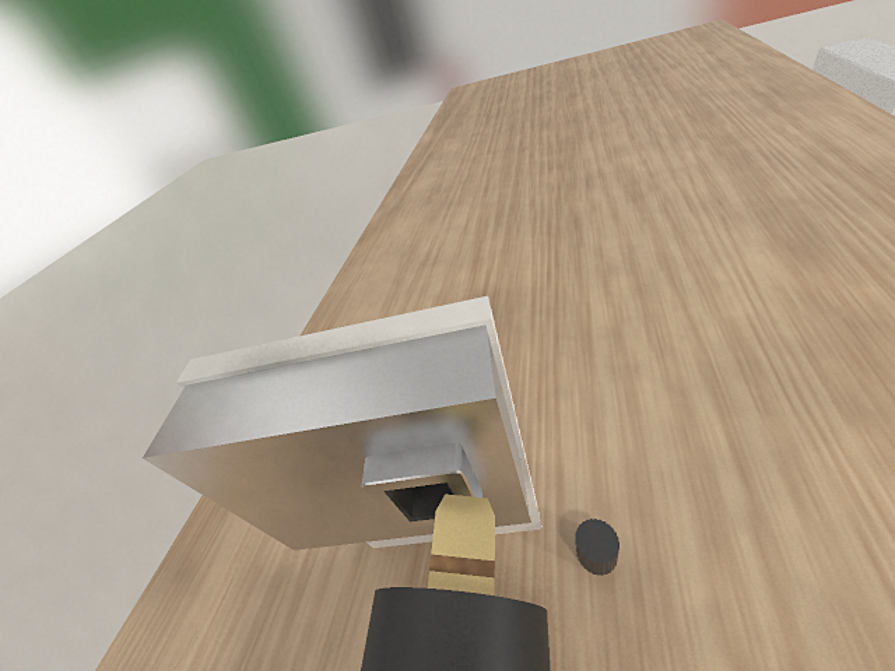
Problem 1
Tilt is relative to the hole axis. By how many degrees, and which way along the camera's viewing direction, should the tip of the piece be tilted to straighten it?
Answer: 7° away from the camera
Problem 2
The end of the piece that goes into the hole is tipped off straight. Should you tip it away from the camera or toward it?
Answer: away
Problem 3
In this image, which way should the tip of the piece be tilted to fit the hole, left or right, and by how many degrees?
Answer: Left, 7 degrees
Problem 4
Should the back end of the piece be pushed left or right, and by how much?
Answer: Right, 7°
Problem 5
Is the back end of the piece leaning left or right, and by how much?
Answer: Left, 7°
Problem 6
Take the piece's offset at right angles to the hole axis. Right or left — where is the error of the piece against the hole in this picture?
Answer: Right
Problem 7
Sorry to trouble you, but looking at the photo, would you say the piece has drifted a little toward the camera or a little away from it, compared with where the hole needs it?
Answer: toward
